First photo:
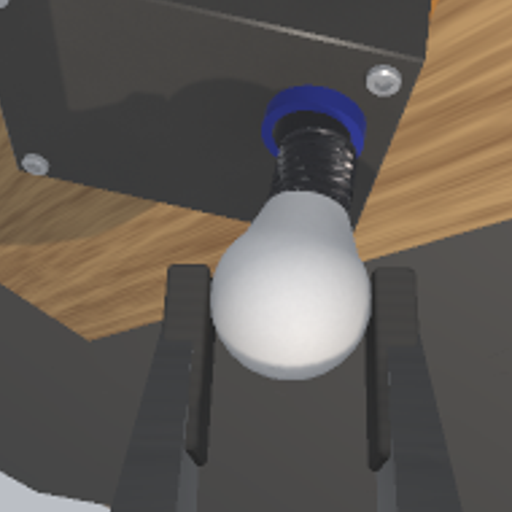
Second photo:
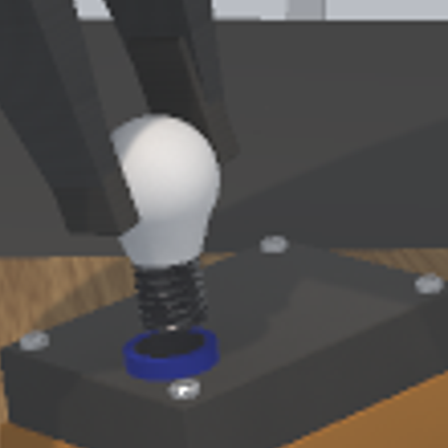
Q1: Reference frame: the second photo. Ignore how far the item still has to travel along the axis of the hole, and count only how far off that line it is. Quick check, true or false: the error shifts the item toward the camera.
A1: True
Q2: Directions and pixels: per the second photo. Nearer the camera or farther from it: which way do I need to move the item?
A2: Farther from it.
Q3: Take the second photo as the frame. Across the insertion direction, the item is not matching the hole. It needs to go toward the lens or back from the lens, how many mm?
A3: Back from the lens, 4.5 mm.
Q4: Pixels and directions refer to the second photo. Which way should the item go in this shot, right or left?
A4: It should go left.
